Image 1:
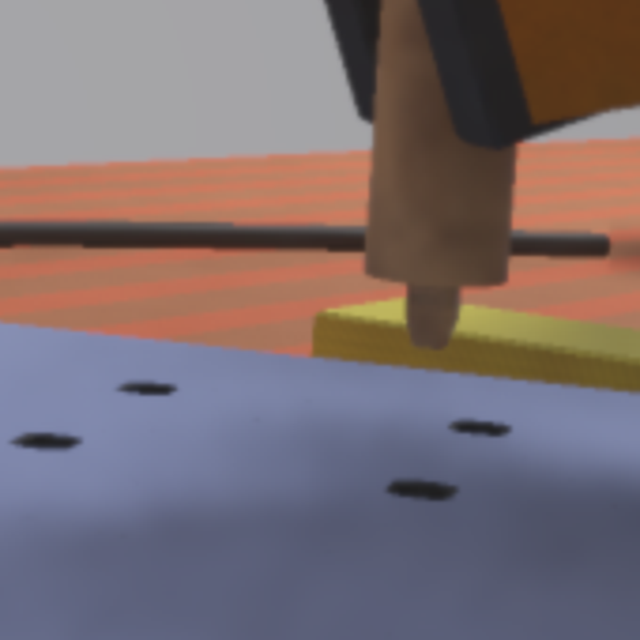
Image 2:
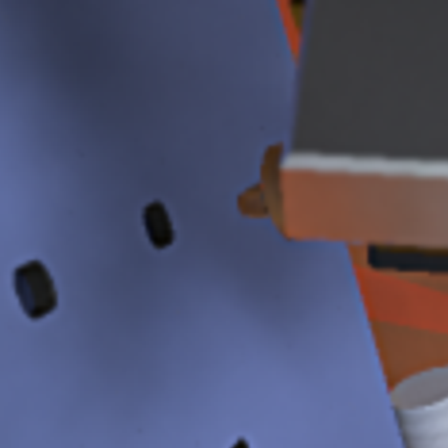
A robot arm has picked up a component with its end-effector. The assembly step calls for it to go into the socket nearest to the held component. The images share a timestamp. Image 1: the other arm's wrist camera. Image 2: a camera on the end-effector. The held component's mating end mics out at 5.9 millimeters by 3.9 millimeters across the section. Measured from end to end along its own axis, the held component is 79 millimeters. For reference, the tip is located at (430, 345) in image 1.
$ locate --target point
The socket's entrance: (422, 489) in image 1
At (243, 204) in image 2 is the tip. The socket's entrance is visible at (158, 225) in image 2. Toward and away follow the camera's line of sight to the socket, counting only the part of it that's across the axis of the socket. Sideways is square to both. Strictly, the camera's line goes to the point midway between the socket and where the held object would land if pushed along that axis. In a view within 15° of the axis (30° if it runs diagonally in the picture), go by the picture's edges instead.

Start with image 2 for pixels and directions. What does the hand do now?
It's lined up and straight, so slide it straight in.
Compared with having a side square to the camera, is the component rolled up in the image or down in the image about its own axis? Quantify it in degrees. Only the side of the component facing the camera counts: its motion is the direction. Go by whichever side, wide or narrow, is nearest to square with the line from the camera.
Hard to tell from this view: somewhere between 23 degrees up and 12 degrees down. A closer look or another angle would help.
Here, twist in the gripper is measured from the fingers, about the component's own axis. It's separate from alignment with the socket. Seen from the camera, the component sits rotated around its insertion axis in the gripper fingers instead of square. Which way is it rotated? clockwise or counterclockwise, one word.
clockwise
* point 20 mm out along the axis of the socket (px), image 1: (439, 243)
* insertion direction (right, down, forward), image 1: [-0.05, 1.00, 0.08]
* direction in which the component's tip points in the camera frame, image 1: [-0.05, 1.00, 0.08]
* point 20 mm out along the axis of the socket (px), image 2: (304, 186)
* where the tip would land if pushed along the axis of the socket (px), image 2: (159, 226)
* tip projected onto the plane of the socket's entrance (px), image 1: (419, 489)
